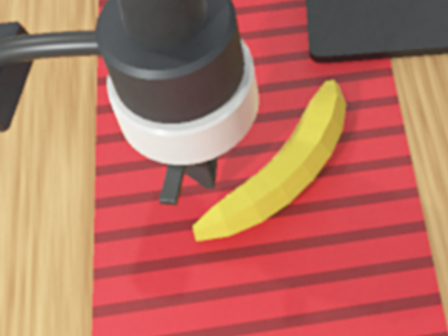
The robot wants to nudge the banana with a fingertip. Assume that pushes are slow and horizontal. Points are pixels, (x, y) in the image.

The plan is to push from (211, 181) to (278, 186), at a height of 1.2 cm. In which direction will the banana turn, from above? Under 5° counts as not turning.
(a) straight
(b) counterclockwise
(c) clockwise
b
